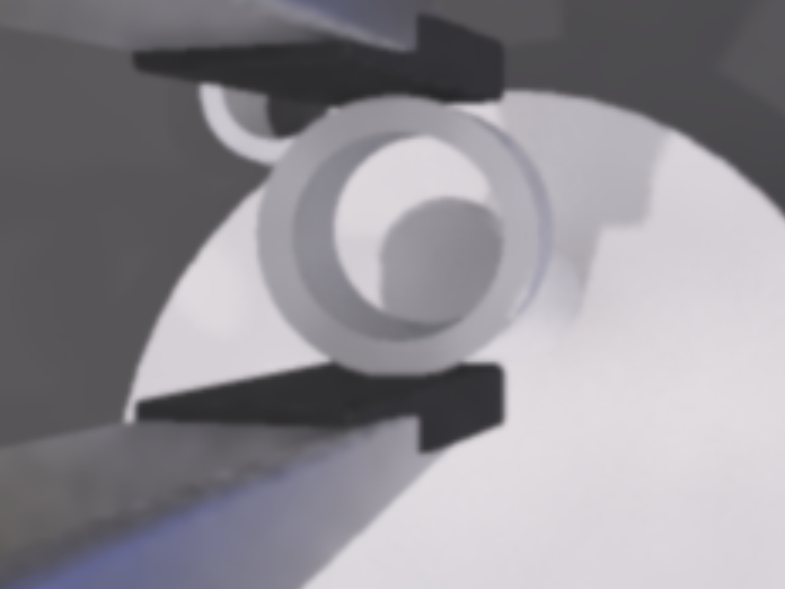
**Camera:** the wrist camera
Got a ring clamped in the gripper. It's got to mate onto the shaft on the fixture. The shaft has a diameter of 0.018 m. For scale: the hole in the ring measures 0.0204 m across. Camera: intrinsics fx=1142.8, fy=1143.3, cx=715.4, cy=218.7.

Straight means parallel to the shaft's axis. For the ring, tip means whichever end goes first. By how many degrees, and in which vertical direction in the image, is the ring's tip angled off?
8° up
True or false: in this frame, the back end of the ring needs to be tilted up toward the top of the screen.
True
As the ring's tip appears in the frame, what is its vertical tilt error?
Tip tilted up
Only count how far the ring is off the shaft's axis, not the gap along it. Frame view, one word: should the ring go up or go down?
down
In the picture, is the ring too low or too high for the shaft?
It's too high in the picture.
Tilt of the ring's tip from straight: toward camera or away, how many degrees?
Away, 13°
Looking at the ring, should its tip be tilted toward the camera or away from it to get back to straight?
toward
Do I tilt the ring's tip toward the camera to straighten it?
Yes.
